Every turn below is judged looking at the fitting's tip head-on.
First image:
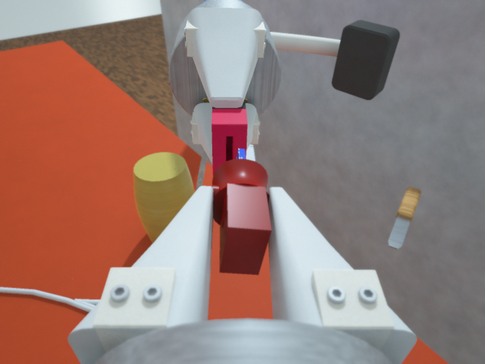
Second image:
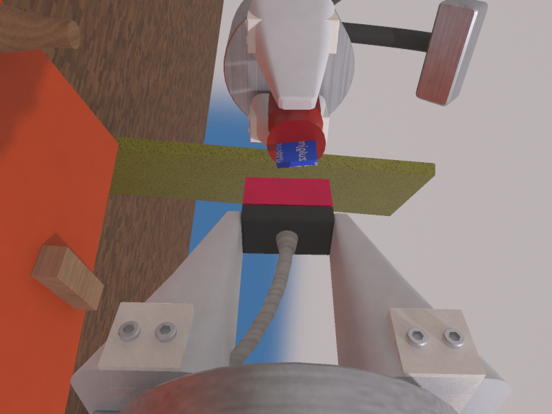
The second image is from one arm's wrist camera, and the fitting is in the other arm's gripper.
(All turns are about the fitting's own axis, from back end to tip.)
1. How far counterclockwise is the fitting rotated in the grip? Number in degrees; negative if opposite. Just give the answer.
7.2
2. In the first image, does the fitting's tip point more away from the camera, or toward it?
away
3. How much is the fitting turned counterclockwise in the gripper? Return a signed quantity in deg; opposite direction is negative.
7.2
